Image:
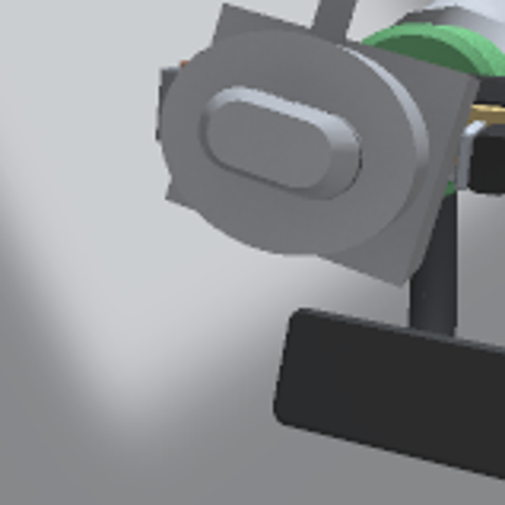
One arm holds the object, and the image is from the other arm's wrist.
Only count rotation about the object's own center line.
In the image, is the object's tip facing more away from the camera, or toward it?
toward

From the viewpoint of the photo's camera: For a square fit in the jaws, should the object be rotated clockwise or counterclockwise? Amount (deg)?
counterclockwise, 11 deg

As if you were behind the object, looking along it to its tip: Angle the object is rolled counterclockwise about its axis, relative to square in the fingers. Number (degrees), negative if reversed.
11

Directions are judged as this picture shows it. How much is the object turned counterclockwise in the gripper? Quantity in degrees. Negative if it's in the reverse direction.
-11
